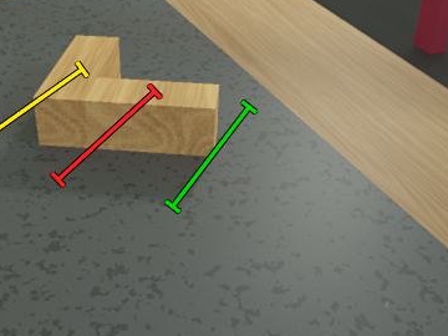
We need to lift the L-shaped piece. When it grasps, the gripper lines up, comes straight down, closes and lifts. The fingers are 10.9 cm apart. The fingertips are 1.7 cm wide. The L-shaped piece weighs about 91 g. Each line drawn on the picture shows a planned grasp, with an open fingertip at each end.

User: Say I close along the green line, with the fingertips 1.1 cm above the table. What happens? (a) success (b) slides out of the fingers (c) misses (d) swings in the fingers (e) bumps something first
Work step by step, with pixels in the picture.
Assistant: Open fingertips: (172, 206) and (249, 107)
Way in: clear.
The fingers overlap it by 2.1 cm from their tips.
They meet a corner or a slope.
That's too steep for friction to hold.
Answer: b
